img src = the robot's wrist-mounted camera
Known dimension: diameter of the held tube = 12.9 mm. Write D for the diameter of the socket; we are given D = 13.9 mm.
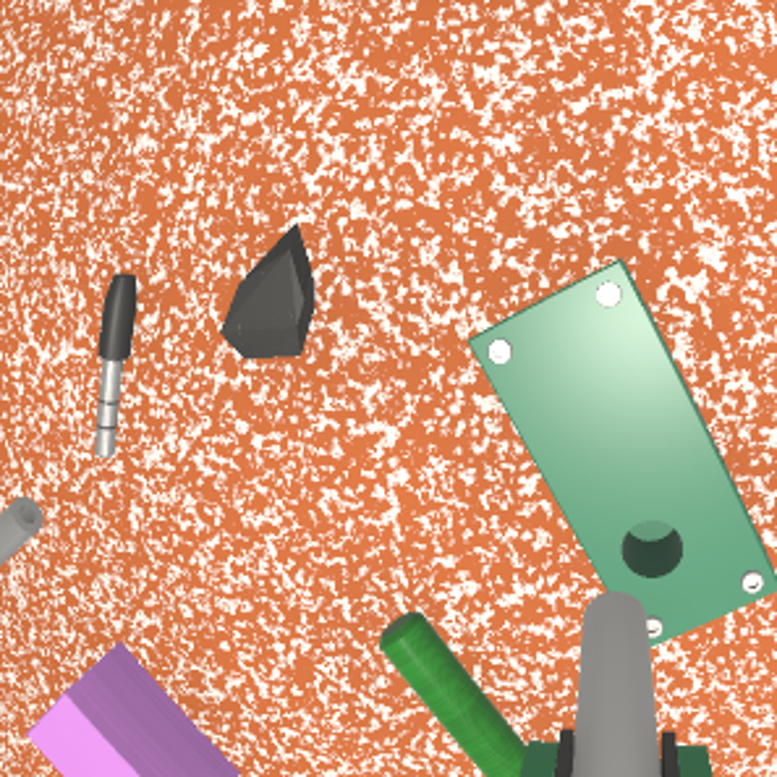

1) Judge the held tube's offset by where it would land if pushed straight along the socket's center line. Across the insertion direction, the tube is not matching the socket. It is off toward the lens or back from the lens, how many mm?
Back from the lens, 6.5 mm.
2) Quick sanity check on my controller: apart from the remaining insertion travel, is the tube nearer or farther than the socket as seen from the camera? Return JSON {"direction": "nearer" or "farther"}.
{"direction": "farther"}
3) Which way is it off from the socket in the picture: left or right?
Left
